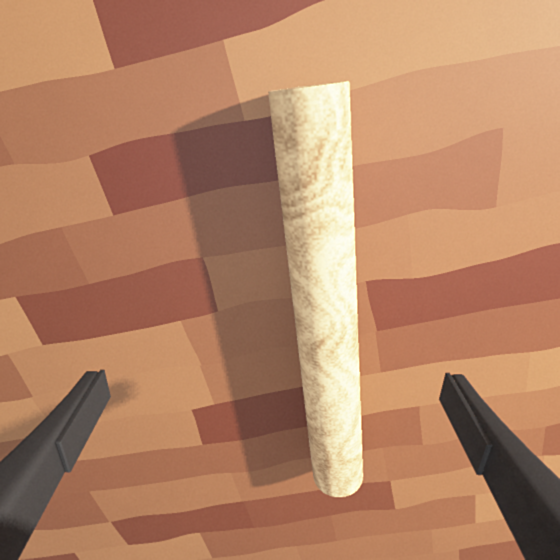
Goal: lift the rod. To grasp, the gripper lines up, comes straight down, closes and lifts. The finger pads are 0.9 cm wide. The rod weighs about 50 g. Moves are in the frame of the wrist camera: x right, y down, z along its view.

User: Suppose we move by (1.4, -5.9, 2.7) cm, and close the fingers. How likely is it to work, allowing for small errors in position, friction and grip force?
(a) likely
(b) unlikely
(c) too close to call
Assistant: c

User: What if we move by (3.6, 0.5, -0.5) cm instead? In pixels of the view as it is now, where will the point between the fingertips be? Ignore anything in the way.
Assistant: (416, 408)

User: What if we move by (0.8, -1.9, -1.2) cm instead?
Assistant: (308, 316)

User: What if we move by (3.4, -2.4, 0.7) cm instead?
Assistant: (394, 292)

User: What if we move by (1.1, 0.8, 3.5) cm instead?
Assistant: (306, 381)

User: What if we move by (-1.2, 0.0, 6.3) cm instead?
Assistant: (249, 345)

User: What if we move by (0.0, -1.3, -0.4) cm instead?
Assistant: (275, 338)

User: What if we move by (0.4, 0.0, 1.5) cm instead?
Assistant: (287, 371)
